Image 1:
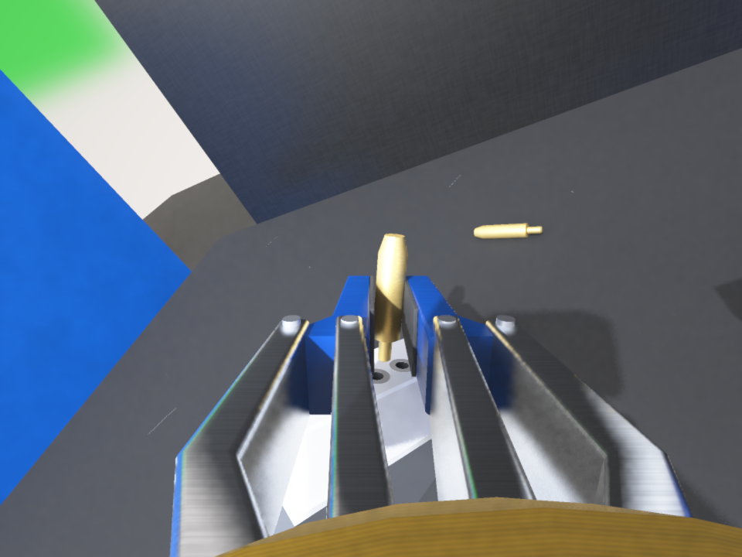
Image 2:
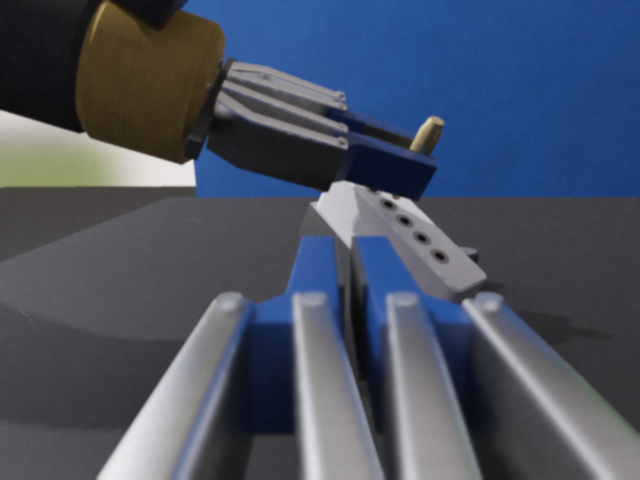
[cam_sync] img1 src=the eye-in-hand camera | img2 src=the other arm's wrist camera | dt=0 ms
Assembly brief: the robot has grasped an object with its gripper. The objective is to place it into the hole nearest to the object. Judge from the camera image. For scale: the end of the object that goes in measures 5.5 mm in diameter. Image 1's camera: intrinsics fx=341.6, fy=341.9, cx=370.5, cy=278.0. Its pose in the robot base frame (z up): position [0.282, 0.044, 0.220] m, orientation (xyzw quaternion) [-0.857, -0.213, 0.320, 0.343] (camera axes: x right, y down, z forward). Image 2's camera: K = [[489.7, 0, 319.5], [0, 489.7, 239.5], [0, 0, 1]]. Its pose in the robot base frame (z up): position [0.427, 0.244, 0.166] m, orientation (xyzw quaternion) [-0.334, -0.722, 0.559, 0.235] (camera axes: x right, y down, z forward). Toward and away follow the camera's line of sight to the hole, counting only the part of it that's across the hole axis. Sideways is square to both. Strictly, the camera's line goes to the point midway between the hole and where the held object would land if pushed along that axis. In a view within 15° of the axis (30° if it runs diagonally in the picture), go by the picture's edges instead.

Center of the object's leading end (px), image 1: (384, 359)
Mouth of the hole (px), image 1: (376, 376)
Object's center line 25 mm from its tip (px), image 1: (388, 304)
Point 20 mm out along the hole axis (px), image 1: (377, 333)
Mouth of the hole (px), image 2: (388, 204)
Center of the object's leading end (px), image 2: (395, 197)
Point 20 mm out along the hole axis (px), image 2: (402, 177)
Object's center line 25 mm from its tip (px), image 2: (413, 163)
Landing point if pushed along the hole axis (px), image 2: (389, 207)
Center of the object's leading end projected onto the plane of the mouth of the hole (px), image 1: (383, 375)

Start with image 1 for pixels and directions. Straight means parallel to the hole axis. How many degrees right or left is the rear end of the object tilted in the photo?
2.2° right.

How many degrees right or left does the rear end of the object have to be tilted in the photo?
2.2° left.

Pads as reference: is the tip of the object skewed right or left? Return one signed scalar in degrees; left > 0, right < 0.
+3.7

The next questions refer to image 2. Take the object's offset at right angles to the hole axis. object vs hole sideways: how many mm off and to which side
1.5 mm, right

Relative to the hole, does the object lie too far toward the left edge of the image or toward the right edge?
It lies too far toward the right edge.

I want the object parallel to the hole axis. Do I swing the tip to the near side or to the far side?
Near side

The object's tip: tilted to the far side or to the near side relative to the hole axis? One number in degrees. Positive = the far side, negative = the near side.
+2.3
